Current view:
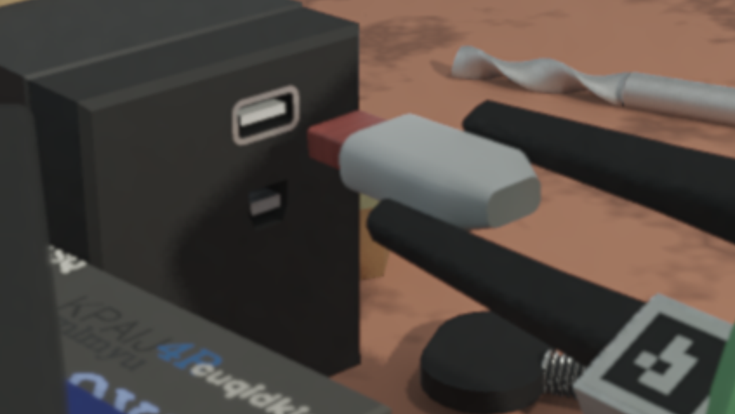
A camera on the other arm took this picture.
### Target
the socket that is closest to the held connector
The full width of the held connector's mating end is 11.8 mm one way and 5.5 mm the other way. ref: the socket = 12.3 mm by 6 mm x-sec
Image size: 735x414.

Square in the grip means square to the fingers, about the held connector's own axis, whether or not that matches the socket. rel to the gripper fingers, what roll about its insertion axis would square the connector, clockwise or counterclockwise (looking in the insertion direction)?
counterclockwise
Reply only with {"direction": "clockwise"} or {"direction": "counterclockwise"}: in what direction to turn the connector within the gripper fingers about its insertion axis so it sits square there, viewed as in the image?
{"direction": "counterclockwise"}
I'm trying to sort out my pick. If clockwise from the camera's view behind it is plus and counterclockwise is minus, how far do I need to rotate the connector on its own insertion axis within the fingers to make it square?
-23°
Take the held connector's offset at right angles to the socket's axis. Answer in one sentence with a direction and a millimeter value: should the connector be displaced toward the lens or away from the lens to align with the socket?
It should be displaced 5.5 mm toward the lens.
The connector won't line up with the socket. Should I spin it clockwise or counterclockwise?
Spin it 3° clockwise.
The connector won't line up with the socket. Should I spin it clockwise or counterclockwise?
Spin it 3° clockwise.
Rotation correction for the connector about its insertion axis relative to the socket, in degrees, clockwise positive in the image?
+3
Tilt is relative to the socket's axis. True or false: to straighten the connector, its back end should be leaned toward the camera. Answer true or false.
false
